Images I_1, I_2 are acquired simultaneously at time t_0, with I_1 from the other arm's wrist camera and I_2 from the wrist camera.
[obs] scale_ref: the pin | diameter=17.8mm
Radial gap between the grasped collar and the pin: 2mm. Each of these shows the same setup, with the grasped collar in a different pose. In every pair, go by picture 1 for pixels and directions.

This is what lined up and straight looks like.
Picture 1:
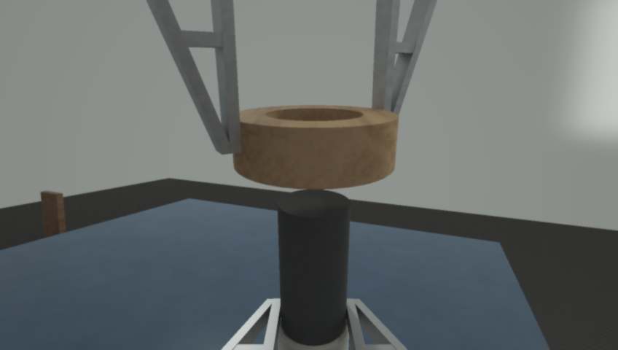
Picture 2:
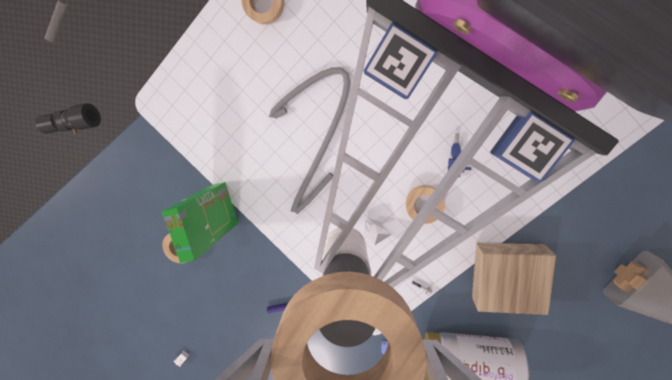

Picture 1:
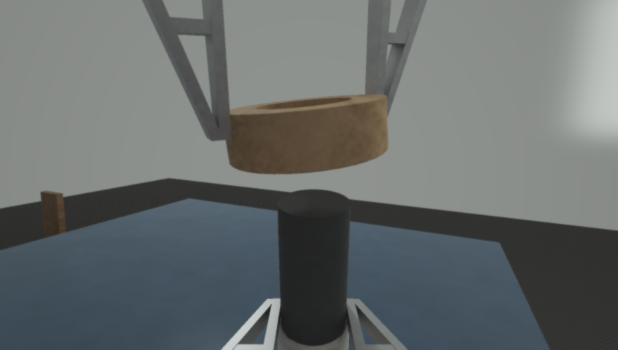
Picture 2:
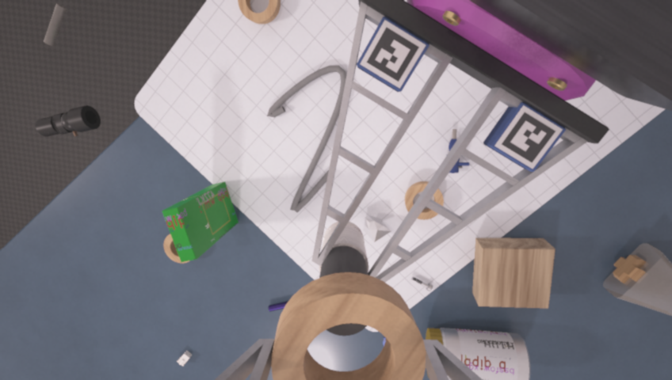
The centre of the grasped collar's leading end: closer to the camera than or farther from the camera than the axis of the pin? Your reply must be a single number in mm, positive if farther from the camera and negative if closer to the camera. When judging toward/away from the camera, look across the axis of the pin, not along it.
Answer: +1
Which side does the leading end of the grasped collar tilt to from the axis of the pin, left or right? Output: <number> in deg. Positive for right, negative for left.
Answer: +6
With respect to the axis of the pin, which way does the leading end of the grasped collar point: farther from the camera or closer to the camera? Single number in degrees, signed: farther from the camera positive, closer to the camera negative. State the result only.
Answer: -2
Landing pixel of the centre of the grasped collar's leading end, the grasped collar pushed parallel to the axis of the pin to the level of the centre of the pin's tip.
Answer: (308, 199)
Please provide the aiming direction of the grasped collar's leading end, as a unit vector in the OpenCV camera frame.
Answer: [0.10, 0.96, 0.28]

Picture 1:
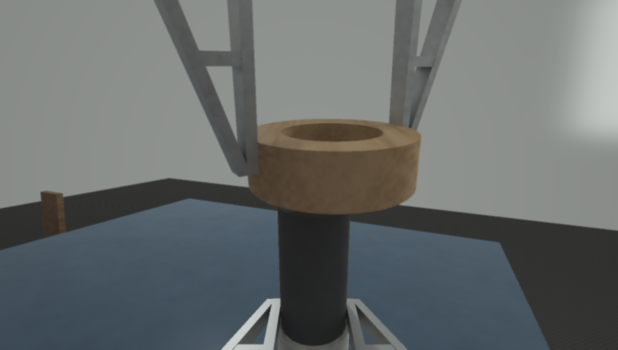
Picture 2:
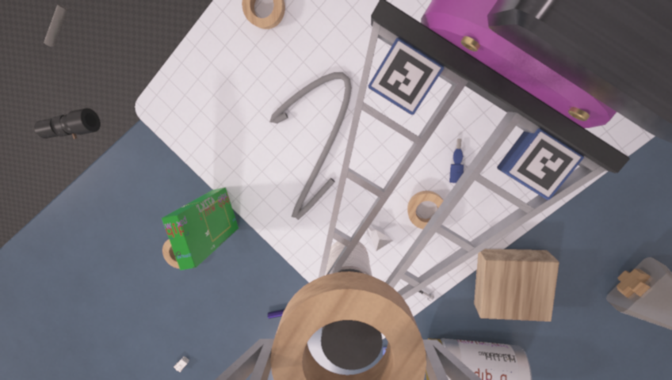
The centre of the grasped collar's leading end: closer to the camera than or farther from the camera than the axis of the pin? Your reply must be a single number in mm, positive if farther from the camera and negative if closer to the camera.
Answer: -4
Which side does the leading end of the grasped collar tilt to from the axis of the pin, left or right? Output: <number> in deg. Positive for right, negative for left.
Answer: 0
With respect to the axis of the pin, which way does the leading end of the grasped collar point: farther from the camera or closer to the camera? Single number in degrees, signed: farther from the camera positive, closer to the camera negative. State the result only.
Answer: 0
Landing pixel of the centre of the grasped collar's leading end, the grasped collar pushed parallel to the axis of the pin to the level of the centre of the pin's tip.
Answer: (330, 208)
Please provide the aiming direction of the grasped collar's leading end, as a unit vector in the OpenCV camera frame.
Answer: [0.00, 0.95, 0.30]

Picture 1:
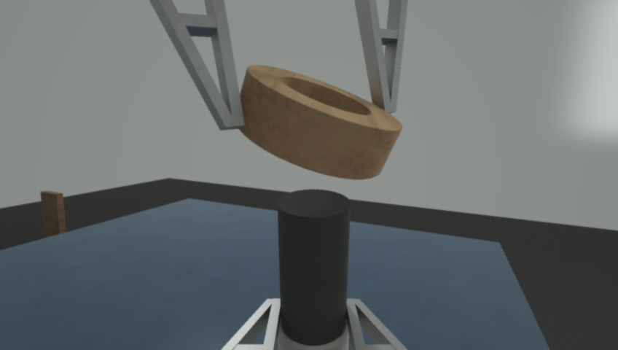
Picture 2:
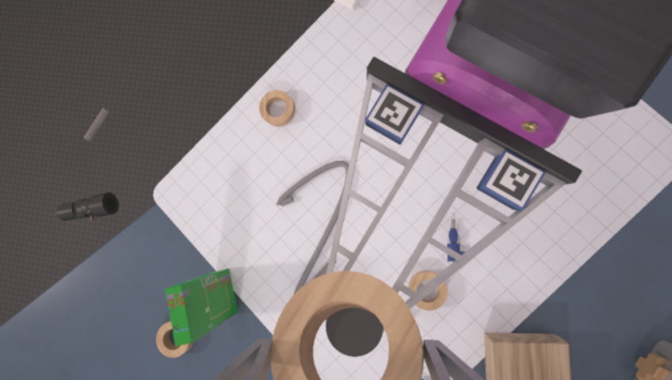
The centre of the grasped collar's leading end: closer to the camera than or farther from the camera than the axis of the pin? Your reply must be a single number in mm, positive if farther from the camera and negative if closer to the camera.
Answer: +4
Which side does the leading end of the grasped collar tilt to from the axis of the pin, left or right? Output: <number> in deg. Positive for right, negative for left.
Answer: -20
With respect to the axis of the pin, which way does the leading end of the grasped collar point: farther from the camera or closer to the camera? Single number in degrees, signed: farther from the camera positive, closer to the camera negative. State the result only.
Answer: +7
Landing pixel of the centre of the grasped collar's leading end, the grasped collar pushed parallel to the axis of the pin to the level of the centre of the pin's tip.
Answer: (309, 196)
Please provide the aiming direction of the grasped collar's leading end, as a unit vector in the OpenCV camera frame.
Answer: [-0.34, 0.86, 0.39]

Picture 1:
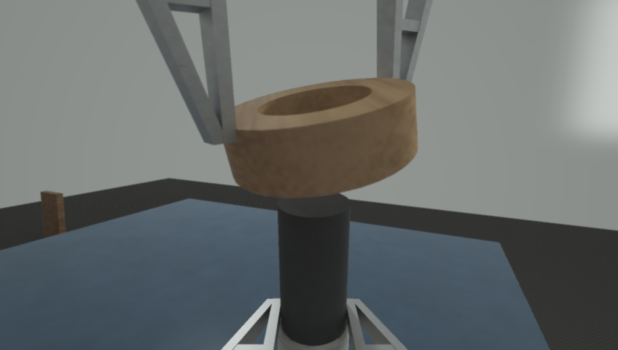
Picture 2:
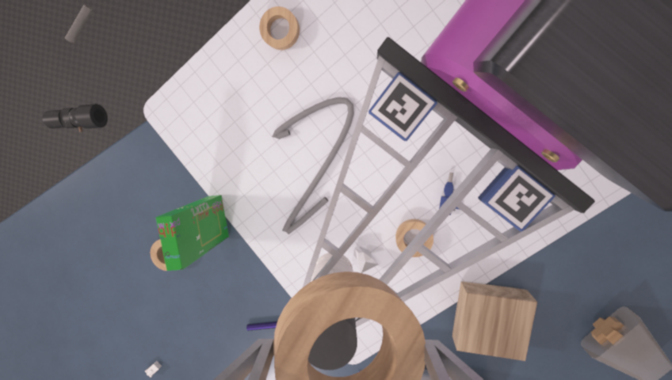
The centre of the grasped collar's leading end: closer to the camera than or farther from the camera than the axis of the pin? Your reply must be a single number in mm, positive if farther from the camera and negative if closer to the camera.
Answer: -9
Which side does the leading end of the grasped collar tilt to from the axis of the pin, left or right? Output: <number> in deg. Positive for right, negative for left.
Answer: +10
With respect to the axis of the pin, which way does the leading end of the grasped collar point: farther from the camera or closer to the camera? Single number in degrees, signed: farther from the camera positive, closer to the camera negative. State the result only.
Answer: +6
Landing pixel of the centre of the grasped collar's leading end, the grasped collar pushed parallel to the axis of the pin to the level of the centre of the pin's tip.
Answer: (322, 218)
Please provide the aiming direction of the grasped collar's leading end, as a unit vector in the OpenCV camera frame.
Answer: [0.17, 0.90, 0.39]
